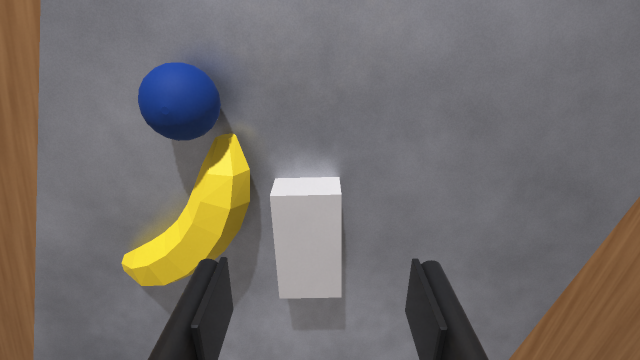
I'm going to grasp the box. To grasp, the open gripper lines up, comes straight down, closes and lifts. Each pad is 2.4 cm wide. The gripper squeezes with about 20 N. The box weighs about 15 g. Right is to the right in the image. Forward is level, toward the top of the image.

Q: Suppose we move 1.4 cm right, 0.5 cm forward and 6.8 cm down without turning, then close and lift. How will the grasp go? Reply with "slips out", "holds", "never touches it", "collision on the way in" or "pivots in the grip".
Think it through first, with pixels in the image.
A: Open fingertips: (287, 190) and (405, 191)
Their height above the table: 1.7 cm
Way in: a finger hits the box at (283, 214).
Answer: collision on the way in

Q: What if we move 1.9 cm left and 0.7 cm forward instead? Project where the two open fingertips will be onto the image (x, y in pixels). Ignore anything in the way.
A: (174, 267) and (355, 269)

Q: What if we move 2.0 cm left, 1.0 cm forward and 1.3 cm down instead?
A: (183, 239) and (348, 241)

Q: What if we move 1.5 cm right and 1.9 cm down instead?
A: (279, 252) and (434, 253)

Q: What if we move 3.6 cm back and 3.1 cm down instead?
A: (254, 299) and (385, 300)
